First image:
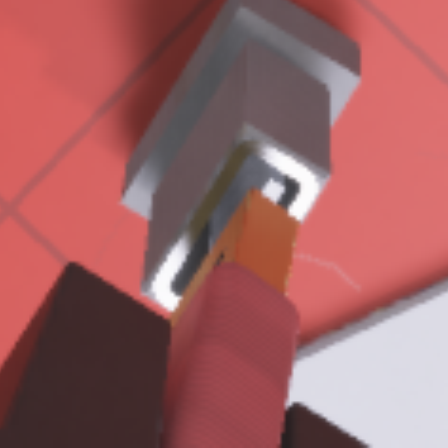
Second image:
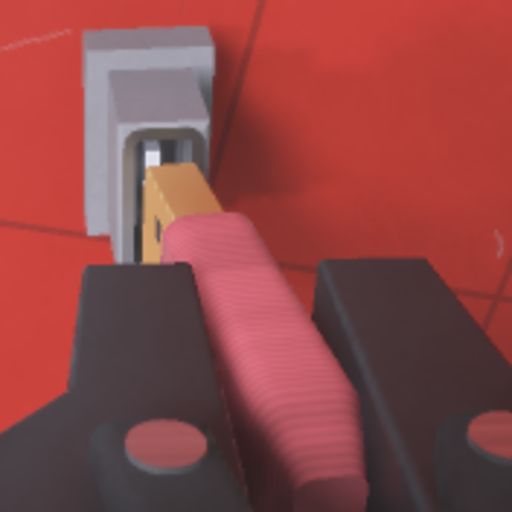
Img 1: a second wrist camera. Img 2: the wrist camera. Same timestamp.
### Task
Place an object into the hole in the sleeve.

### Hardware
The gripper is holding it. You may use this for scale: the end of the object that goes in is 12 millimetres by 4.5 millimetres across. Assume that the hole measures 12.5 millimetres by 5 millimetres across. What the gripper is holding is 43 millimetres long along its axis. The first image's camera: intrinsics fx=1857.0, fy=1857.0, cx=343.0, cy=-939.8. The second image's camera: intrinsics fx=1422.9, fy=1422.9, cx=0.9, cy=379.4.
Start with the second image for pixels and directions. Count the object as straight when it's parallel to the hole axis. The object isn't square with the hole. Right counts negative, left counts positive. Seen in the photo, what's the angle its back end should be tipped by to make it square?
7°

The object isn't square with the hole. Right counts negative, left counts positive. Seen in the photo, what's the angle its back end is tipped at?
-7°

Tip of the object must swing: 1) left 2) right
2
